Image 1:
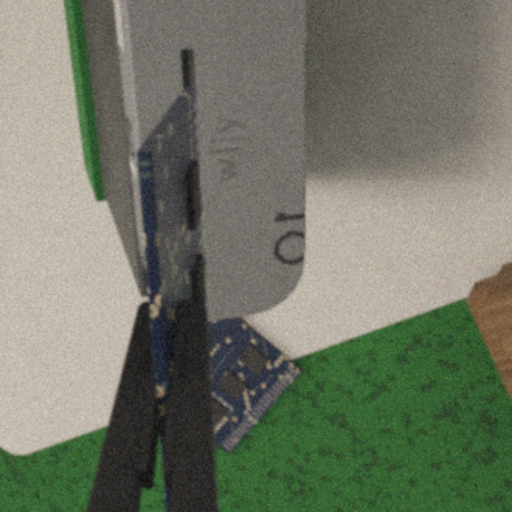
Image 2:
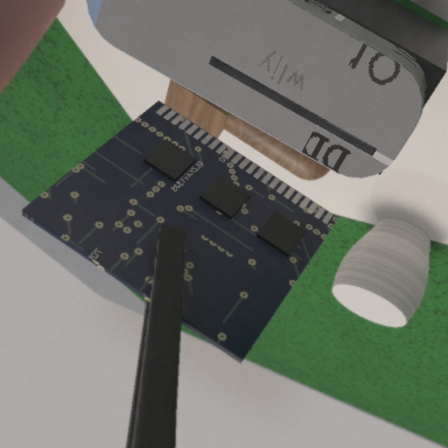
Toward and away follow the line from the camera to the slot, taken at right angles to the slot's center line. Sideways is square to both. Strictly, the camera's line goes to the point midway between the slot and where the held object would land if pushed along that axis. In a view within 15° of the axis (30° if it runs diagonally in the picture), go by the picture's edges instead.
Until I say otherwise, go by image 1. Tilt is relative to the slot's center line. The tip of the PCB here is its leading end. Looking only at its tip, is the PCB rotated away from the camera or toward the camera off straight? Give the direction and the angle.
Away from the camera, 12.6°
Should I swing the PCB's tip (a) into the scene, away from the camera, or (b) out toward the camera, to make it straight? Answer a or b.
b
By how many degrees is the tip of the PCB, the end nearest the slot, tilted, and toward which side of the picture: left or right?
13.3° to the right
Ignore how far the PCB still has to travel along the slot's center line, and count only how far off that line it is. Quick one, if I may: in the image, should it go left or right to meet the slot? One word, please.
right
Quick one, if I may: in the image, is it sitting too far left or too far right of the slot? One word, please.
left
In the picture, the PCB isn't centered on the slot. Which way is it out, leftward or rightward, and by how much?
Leftward, 4.7 mm
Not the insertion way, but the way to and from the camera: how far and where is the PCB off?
3.2 mm too close to the camera
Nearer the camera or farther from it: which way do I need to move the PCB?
Farther from it.
